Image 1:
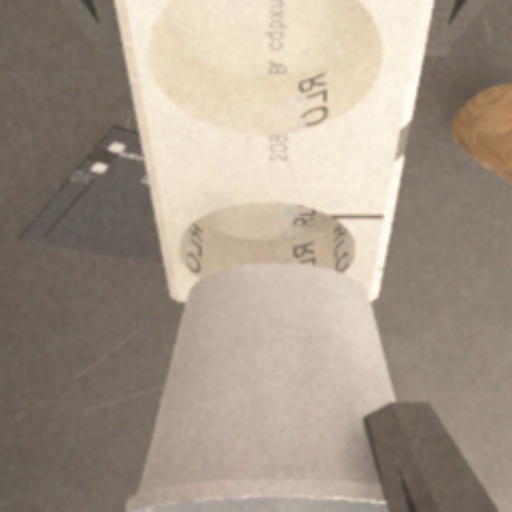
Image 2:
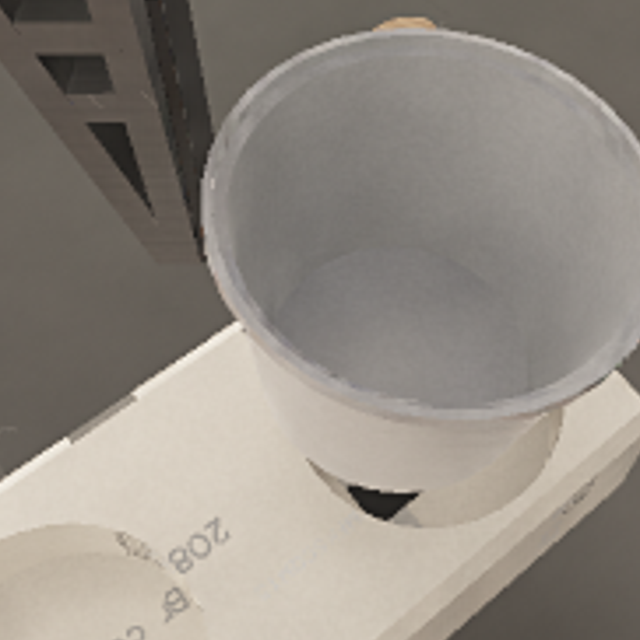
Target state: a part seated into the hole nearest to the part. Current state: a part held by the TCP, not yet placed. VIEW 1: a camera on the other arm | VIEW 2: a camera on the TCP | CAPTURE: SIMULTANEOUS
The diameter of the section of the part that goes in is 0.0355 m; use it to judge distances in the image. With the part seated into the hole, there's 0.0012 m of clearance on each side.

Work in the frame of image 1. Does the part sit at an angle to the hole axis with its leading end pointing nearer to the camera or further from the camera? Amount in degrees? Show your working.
Leading end at (278, 299)
30 mm back along its center line: (278, 478)
If it were straight, that would be at (278, 472)
The difference has a component of 7.4 px further from the camera
At about 1.98 px/mm, that's 7.4 / 1.98 = 3.7 mm
Its tail end leans asin(3.7 / 30) = 7° that way, so its leading end points nearer to the camera
=> nearer, 7°

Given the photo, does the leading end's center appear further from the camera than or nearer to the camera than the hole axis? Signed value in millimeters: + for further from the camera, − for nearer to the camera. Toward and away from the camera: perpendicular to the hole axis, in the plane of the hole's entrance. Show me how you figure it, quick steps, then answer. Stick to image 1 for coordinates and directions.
Image 1: leading end at (278, 299), hole at (267, 252)
Image 2: leading end at (399, 360), hole at (428, 390)
Let g be the gap along the axis, d the offset away from image 1's camera, and s the offset to the right in image 1
s ≈ 2.2 mm
In image 1 it looks 8.7 mm out along the axis: 0.86 g + 0.5 d = 8.7
In image 2 it looks -4.3 mm across the axis (right is positive): 0.68 d - 0.73 s = -4.3
Solving: g = 12.4 mm, d = -4.0 mm
=> -4.0
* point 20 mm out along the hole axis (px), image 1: (266, 347)
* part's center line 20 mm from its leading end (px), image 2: (422, 279)
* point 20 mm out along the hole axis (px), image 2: (437, 330)
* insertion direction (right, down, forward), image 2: [-0.09, 0.54, 0.84]
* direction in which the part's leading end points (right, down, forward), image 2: [-0.18, 0.60, 0.78]
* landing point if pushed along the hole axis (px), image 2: (396, 395)
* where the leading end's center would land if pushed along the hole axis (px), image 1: (277, 243)

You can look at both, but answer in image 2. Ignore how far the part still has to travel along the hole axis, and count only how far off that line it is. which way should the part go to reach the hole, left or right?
right

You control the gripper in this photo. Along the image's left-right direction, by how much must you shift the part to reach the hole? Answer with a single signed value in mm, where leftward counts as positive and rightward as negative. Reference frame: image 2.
-4.3 mm
